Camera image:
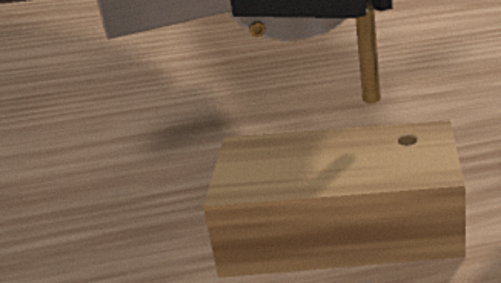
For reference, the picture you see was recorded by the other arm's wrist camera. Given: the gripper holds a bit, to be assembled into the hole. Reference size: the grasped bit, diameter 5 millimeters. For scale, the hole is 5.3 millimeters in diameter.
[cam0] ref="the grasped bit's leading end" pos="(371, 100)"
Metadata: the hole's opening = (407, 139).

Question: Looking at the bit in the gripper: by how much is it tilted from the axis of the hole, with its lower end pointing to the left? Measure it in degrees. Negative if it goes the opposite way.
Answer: 0
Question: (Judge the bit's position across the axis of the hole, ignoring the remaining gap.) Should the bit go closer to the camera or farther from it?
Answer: Closer
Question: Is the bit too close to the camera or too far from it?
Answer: Too far
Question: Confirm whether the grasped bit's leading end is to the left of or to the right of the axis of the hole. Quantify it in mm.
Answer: 8.9 mm left
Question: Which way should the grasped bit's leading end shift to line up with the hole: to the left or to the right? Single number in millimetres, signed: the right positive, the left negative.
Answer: 8.9
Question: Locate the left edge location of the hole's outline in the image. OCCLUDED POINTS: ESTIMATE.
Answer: (397, 140)
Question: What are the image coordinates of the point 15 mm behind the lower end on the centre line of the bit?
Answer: (367, 49)
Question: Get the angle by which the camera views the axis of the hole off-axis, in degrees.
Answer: 57
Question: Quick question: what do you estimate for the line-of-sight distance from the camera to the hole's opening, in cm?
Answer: 19.5 cm
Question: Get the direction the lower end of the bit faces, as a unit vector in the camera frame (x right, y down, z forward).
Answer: [0.05, 0.91, 0.42]
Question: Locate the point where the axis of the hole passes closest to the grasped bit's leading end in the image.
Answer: (405, 105)
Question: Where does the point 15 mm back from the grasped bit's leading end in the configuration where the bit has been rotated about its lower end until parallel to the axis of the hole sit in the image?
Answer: (368, 50)
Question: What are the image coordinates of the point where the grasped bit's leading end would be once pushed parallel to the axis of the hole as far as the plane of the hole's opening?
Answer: (374, 133)
